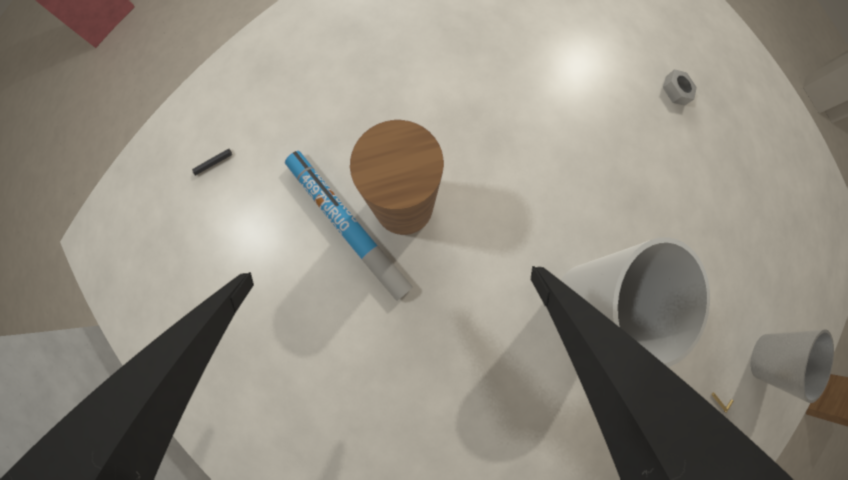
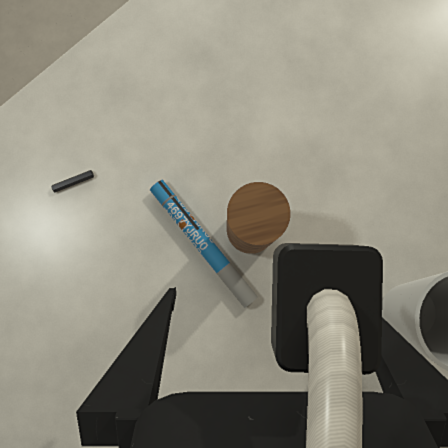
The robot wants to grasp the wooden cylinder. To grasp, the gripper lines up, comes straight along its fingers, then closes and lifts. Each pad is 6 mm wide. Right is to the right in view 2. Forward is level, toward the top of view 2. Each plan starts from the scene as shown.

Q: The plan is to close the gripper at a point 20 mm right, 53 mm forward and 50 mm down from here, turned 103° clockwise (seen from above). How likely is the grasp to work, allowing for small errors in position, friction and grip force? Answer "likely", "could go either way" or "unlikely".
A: could go either way

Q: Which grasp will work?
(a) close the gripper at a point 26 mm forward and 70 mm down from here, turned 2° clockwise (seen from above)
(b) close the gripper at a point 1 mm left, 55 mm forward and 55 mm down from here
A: (b)

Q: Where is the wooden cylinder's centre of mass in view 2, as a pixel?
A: (254, 222)

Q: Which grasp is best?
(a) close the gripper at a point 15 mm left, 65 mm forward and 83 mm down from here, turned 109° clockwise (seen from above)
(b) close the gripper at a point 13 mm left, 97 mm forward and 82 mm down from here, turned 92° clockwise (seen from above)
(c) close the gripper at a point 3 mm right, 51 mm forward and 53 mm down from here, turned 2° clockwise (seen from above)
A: (c)
